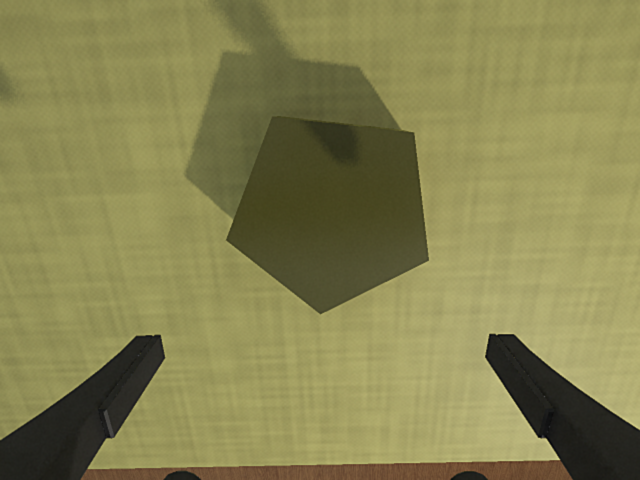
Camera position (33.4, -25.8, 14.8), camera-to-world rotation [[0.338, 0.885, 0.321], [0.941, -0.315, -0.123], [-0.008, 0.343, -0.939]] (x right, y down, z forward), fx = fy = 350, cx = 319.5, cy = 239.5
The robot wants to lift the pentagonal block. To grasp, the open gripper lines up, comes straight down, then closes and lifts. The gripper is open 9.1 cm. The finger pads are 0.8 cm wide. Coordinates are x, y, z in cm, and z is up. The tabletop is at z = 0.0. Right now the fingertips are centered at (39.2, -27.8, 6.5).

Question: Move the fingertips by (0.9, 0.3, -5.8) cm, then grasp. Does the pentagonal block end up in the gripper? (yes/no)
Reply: no

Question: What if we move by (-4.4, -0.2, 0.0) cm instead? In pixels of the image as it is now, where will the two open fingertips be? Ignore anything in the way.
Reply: (68, 205) and (443, 203)

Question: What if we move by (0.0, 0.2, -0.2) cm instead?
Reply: (173, 340) and (492, 339)

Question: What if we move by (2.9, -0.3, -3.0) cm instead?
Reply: (225, 356) and (458, 355)

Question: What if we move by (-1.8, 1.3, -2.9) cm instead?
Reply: (208, 241) and (476, 239)

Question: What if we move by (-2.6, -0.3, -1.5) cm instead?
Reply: (135, 249) and (438, 247)

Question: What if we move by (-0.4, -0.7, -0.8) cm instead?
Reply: (148, 326) and (447, 325)
